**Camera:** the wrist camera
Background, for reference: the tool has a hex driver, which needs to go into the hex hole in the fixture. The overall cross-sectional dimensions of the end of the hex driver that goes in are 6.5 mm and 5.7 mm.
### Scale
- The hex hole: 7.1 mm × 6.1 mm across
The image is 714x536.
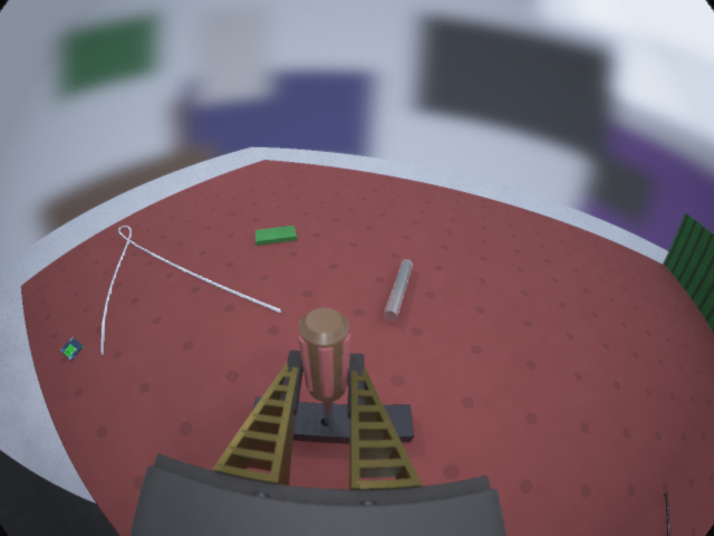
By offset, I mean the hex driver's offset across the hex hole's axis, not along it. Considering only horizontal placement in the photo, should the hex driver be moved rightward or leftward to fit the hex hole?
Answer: It should be moved leftward.
